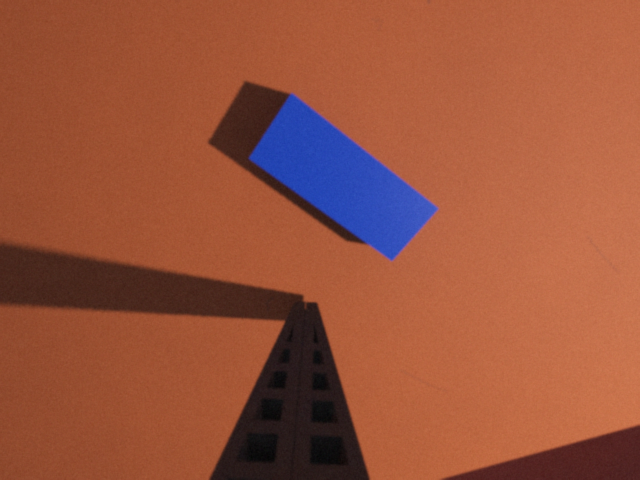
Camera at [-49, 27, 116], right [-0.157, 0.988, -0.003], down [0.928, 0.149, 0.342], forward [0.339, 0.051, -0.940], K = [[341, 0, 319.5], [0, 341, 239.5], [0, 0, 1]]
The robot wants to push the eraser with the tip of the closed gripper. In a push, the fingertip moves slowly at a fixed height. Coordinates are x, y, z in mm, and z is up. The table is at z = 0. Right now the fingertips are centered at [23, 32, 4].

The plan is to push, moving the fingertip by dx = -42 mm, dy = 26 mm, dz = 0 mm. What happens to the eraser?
It slides, and turns counterclockwise by about 25° (seen from above).
